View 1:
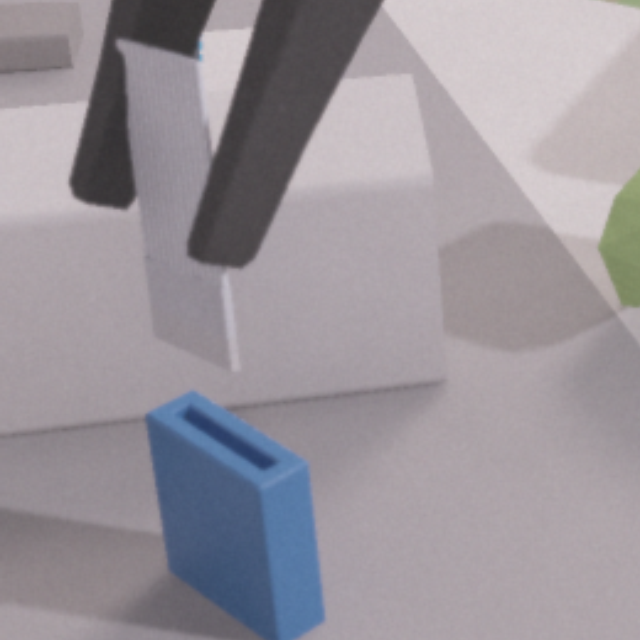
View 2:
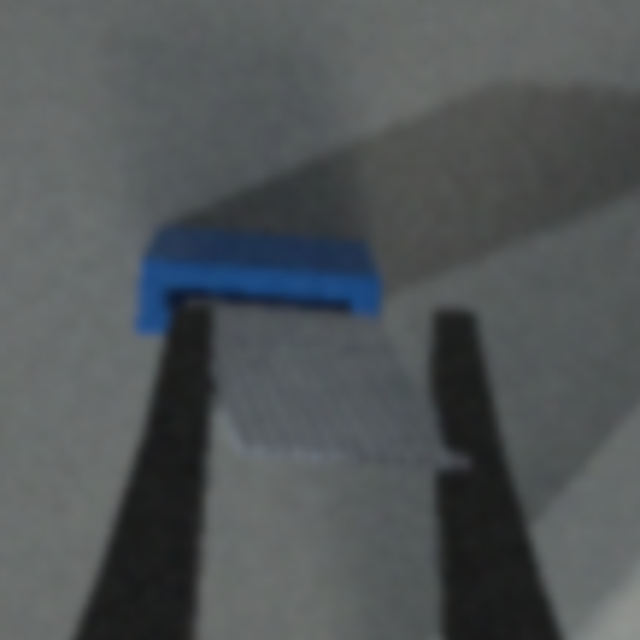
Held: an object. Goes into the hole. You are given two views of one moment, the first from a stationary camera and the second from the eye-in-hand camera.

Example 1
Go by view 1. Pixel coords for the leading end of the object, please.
(196, 352)

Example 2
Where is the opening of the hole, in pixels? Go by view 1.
(225, 436)

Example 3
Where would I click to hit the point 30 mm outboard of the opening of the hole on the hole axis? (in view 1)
(195, 211)

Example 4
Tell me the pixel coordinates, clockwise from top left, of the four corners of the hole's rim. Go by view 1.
(173, 411), (188, 404), (278, 461), (263, 469)

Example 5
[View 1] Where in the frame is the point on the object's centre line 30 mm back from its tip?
(164, 99)

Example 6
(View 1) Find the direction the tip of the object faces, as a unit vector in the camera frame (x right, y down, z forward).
[0.03, 0.95, 0.30]

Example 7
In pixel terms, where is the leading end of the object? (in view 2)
(280, 313)

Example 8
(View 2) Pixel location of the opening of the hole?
(259, 304)

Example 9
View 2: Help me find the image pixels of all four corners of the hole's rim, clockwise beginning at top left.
(166, 286), (353, 300), (351, 322), (164, 308)

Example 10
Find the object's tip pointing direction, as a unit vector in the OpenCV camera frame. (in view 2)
[-0.17, -0.19, 0.97]

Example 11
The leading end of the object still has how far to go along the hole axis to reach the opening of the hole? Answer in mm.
11.4 mm

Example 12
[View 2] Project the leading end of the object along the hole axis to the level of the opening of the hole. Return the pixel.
(279, 293)

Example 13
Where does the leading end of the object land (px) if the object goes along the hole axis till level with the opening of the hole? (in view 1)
(207, 434)

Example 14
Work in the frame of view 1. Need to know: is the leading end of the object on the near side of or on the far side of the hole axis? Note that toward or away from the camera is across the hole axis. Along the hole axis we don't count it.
far side

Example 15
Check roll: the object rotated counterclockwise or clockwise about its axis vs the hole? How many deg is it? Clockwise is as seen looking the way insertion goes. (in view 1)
clockwise, 2°

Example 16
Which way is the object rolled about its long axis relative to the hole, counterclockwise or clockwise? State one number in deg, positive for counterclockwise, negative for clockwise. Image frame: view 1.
-2

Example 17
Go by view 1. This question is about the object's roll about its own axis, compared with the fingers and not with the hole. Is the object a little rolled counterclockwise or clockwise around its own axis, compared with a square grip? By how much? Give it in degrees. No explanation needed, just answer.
clockwise, 7°

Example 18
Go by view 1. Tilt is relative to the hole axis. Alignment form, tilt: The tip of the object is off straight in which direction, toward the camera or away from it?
The tip is off straight by 10° toward the camera.

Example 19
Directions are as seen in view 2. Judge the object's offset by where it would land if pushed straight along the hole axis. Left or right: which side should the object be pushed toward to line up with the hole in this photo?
left

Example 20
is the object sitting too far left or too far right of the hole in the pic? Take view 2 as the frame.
too far right
